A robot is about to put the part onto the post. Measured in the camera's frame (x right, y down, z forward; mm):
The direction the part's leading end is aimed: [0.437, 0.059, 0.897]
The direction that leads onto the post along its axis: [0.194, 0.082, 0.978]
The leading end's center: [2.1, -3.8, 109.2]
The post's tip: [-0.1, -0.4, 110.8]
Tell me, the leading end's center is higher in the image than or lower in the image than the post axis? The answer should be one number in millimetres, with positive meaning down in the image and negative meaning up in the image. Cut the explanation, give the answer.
-3
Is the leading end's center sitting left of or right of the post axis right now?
Right
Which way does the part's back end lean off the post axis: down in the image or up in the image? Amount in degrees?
Down, 0.9°
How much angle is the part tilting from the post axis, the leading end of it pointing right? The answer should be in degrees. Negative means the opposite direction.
14.7
